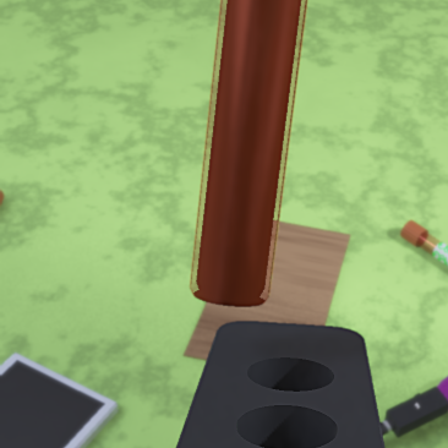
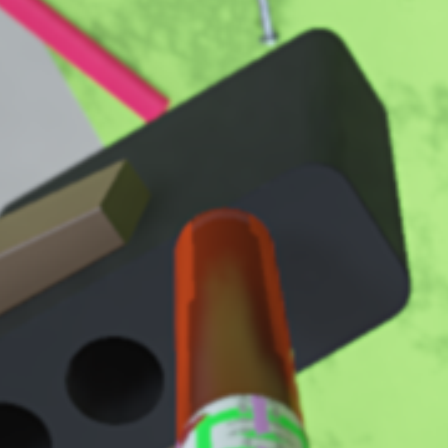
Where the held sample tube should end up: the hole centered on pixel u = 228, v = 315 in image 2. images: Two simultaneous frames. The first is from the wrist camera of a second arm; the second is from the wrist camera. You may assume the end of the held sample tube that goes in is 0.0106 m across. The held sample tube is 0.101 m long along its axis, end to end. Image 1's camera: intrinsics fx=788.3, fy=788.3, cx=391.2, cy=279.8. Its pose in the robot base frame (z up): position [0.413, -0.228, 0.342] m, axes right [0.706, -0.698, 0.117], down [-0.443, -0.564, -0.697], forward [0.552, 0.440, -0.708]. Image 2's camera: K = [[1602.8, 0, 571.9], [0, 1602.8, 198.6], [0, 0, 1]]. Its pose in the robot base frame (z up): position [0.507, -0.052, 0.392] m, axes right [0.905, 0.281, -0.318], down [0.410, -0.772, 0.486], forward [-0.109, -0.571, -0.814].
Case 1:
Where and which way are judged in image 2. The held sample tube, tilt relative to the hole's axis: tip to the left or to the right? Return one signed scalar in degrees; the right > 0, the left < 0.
-5
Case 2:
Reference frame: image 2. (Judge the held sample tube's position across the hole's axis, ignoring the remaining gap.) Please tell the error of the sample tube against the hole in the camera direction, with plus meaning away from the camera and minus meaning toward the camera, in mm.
-10.5 mm
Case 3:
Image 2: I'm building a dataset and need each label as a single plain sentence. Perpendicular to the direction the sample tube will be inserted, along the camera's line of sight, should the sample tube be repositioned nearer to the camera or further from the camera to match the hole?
It should be repositioned further from the camera.
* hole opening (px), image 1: (290, 373)
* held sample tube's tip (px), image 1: (229, 297)
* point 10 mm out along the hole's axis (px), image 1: (296, 300)
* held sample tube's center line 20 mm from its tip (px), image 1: (247, 147)
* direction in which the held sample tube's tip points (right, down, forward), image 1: [-0.15, 0.97, 0.19]
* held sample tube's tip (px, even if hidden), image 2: (225, 251)
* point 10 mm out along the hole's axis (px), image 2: (222, 348)
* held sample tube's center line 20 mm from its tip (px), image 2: (231, 318)
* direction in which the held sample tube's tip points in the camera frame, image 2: [-0.23, -0.30, 0.92]
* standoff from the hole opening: 8.0 mm
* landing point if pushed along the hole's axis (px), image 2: (229, 228)
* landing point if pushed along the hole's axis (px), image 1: (226, 353)
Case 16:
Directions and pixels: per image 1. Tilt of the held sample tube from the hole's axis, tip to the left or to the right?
left
